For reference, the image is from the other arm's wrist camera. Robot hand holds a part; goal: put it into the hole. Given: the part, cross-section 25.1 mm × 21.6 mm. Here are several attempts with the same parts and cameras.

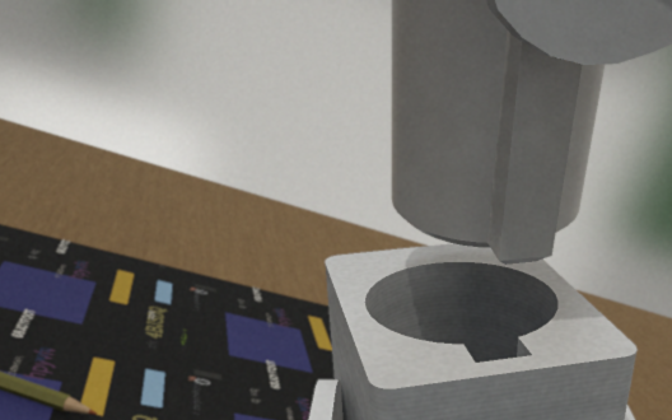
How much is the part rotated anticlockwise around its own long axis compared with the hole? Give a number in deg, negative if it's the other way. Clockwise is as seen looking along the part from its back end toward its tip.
-2
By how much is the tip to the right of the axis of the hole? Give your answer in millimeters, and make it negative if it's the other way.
2.3
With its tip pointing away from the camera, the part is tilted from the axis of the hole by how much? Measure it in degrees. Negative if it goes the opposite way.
7
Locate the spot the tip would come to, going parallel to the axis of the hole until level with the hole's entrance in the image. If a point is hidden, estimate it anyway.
(481, 271)
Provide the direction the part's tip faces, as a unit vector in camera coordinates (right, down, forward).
[-0.01, 0.78, 0.63]

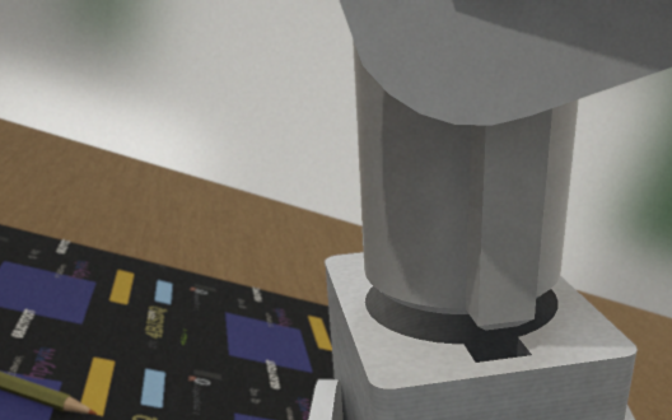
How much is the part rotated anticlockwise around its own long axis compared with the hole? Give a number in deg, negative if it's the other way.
0
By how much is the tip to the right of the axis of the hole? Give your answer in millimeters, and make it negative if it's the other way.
0.0
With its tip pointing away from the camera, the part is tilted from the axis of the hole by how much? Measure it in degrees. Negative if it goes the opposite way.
0
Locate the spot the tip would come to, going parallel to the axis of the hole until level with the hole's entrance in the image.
(460, 298)
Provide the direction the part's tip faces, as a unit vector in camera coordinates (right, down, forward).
[0.02, 0.85, 0.52]

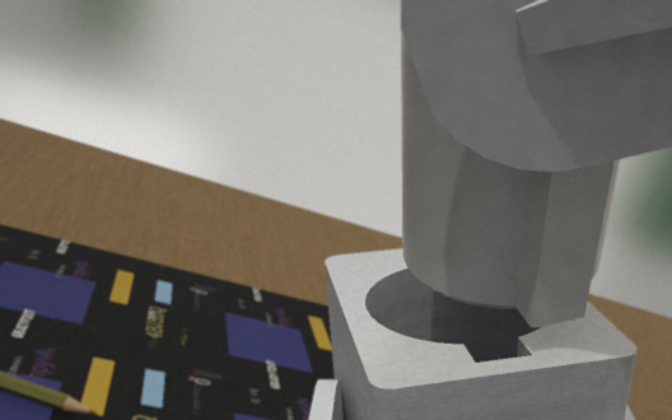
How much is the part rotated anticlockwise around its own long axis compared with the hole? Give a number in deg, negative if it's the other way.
4
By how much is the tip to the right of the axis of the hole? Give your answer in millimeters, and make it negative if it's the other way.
4.1
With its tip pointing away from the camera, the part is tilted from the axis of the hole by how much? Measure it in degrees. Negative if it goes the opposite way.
9
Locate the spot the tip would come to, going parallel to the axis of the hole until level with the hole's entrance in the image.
(497, 294)
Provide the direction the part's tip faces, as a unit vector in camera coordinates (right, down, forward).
[0.01, 0.76, 0.65]

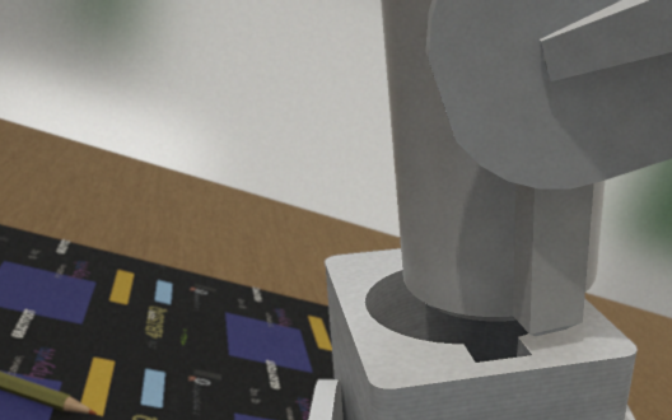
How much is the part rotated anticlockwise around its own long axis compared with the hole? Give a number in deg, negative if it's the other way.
4
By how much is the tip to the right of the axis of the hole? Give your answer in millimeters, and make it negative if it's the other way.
4.2
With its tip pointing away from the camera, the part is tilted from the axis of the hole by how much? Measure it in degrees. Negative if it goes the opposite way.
3
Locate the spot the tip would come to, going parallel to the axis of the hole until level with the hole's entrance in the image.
(497, 292)
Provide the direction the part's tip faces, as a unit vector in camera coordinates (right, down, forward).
[0.08, 0.82, 0.57]

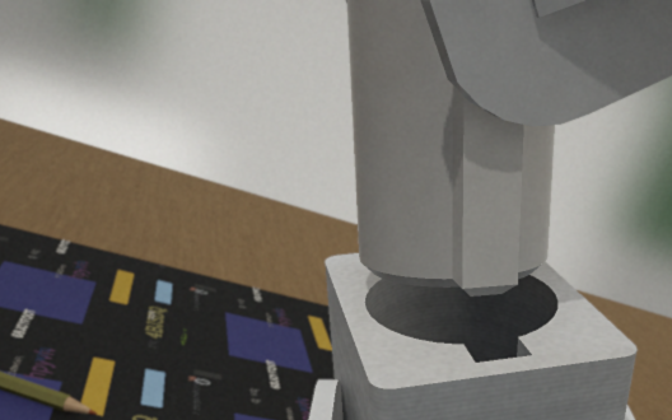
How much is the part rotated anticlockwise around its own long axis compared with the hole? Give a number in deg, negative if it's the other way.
-2
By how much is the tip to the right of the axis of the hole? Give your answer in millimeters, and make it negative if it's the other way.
-1.0
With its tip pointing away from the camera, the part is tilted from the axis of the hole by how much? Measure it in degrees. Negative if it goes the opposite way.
-9
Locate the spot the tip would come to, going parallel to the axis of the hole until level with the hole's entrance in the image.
(452, 285)
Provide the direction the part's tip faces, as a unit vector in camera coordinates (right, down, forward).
[0.03, 0.92, 0.39]

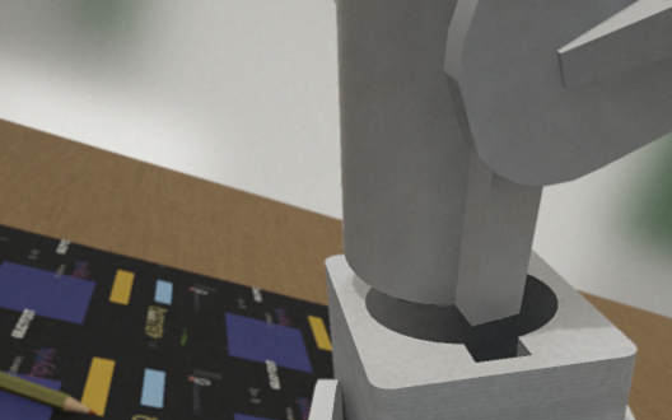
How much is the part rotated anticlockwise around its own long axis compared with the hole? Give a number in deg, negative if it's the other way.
11
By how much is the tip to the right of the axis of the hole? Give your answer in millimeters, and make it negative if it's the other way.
-3.0
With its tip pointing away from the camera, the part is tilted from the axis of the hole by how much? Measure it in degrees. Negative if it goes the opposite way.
13
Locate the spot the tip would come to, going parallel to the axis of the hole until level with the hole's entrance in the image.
(435, 280)
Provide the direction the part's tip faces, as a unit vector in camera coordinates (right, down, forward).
[-0.03, 0.71, 0.71]

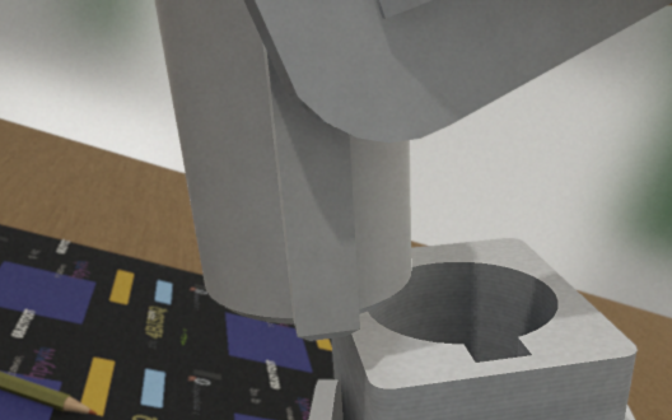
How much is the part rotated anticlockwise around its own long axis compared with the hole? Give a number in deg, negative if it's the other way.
0
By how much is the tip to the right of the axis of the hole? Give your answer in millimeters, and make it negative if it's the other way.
-16.5
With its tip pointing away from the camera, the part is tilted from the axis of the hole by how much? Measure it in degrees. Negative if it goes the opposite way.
0
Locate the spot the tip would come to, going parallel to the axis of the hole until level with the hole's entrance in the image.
(313, 316)
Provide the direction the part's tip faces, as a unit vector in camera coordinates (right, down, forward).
[0.02, 0.85, 0.53]

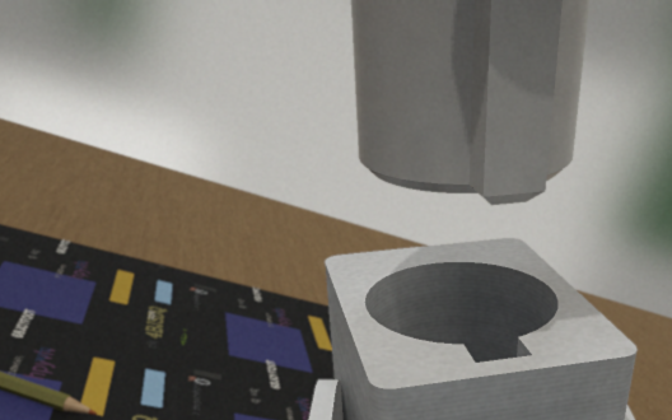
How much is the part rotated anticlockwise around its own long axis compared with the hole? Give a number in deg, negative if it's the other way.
0
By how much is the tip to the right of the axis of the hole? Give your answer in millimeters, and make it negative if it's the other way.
0.0
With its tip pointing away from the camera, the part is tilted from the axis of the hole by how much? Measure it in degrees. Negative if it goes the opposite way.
0
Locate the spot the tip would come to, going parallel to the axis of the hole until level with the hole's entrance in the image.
(460, 298)
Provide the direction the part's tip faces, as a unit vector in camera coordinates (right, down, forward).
[0.02, 0.85, 0.53]
